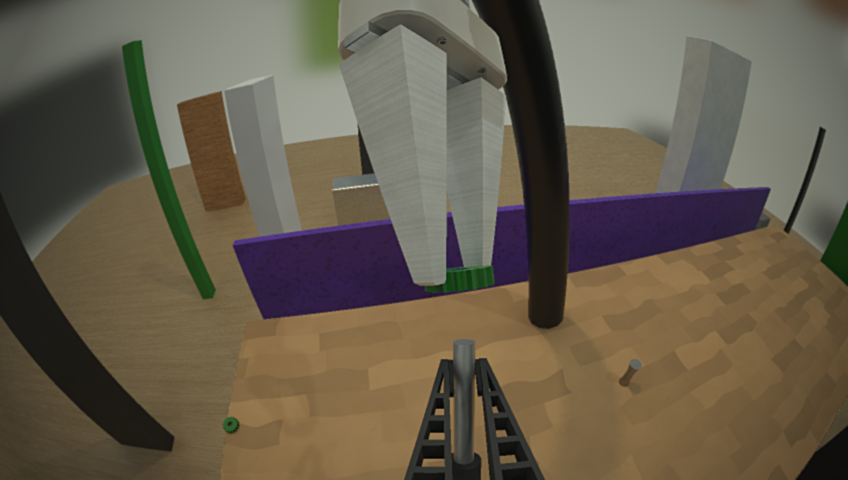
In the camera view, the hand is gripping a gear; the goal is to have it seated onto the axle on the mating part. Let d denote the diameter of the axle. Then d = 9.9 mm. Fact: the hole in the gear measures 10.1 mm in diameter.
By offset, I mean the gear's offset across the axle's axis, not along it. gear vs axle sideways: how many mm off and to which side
1.5 mm, left

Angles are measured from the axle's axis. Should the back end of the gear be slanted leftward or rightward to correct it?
It should be slanted rightward.

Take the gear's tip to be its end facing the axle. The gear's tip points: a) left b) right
b
